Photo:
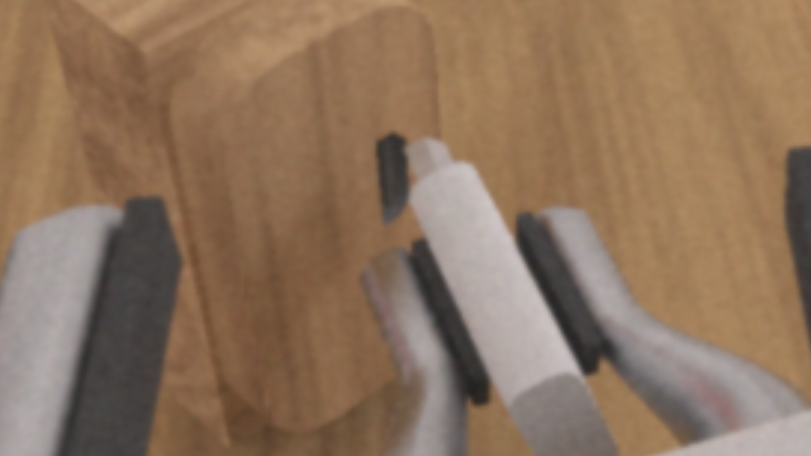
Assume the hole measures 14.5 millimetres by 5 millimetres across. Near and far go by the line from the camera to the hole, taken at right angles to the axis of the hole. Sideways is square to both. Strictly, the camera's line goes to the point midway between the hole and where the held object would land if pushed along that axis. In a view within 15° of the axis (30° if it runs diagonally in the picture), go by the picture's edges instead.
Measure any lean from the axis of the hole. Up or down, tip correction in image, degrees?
Down 20°
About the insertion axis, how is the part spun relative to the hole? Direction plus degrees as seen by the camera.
CCW 19°
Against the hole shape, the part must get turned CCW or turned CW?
CW
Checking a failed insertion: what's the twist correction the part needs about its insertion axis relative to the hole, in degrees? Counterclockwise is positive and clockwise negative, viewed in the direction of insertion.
-19°
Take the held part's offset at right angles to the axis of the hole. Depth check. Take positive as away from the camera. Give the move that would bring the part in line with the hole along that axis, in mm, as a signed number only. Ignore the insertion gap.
+4
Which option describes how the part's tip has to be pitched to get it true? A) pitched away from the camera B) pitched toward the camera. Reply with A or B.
B
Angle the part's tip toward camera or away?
toward
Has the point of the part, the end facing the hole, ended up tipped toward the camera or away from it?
Away from it
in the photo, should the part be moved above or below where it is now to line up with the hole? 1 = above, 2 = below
2
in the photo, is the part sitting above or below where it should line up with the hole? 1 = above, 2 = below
1
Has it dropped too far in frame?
No
